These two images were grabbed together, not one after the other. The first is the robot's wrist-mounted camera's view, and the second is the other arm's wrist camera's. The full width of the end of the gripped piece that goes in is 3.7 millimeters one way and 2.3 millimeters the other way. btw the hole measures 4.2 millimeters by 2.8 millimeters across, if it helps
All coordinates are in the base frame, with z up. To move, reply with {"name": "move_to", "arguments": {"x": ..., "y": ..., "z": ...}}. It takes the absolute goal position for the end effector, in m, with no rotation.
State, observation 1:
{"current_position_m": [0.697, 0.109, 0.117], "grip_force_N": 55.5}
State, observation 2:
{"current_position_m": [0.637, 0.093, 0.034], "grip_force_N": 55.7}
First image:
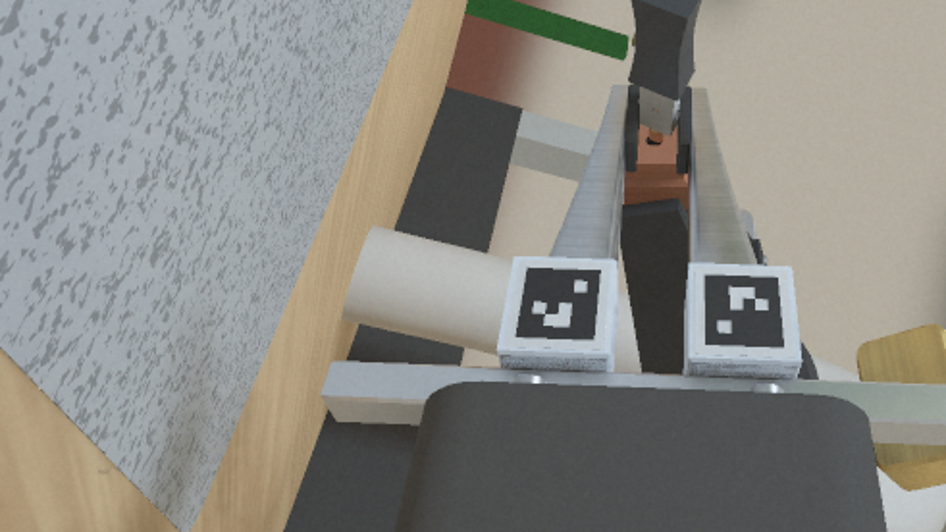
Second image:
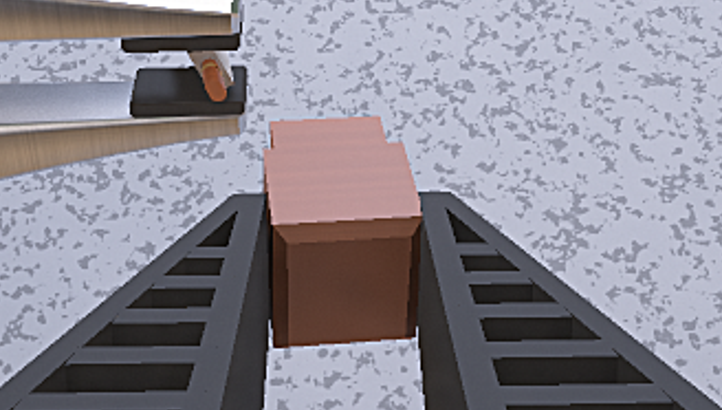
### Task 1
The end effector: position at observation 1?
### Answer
[0.697, 0.109, 0.117]
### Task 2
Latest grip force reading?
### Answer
55.7 N
